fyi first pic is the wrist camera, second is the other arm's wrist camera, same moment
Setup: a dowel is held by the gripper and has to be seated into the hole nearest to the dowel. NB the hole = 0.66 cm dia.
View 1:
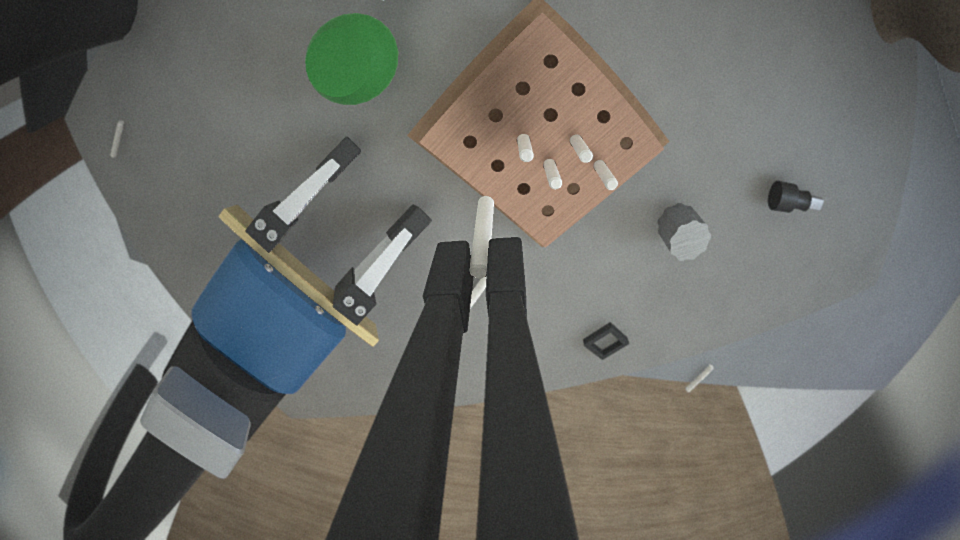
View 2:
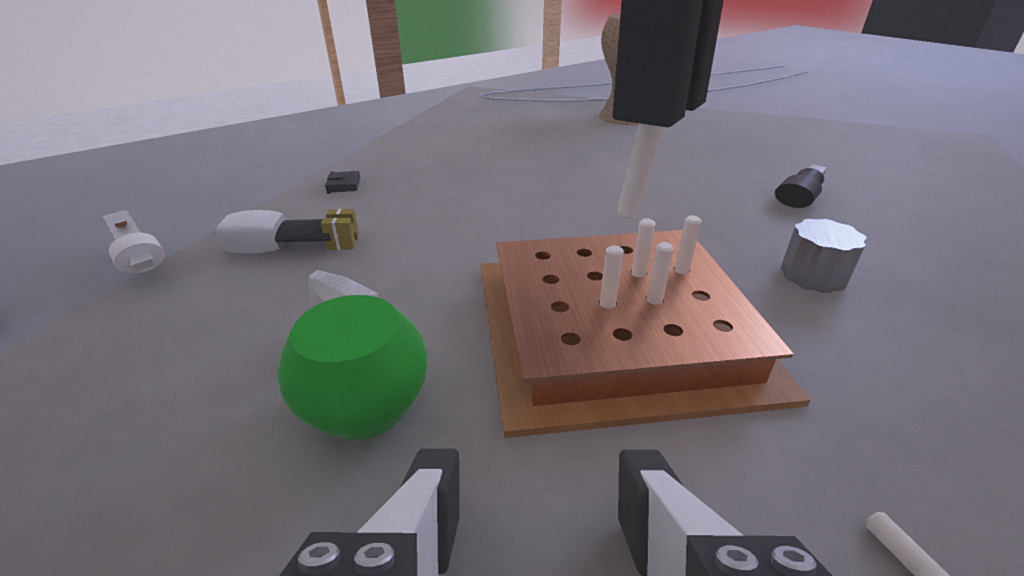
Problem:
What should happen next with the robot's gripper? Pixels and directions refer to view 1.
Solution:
Tilt the dowel's back end 7° towards the camera, pivoting on its tip. Shift the dowel 3.9 mm right and 2.5 mm away from the camera. Then push it straight in.
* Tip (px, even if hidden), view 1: [486, 201]
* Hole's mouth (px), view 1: [497, 165]
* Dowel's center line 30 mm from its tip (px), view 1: [480, 255]
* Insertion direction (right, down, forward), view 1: [0.06, -0.60, 0.80]
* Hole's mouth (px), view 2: [622, 334]
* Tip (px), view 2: [627, 214]
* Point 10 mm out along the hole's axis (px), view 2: [626, 310]
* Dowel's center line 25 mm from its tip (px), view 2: [649, 128]
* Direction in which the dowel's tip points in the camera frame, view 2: [-0.08, 0.76, 0.65]
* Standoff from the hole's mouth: 45.3 mm
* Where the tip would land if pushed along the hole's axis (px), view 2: [609, 336]
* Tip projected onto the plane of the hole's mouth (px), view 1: [490, 160]
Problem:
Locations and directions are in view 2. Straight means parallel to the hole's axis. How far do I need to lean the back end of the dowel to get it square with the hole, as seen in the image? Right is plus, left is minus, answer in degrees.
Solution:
-6°
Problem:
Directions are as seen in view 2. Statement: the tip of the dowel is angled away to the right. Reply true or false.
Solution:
false
